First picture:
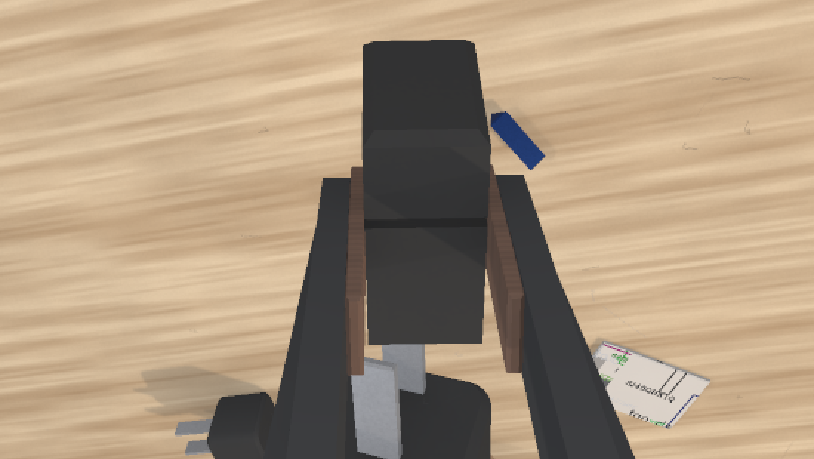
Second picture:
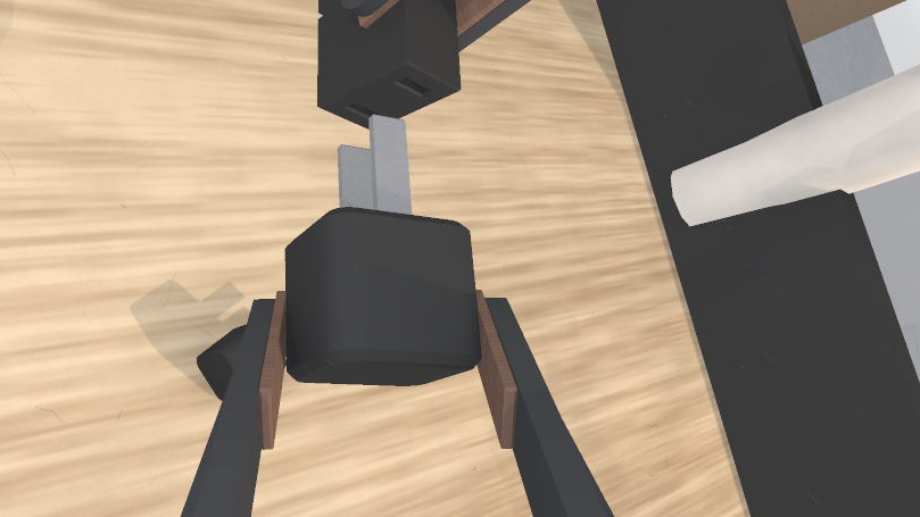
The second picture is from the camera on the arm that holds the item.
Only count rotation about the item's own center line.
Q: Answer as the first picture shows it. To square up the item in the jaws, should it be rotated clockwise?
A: yes
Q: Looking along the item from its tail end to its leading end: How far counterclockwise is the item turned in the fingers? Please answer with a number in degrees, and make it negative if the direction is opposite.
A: -25.6
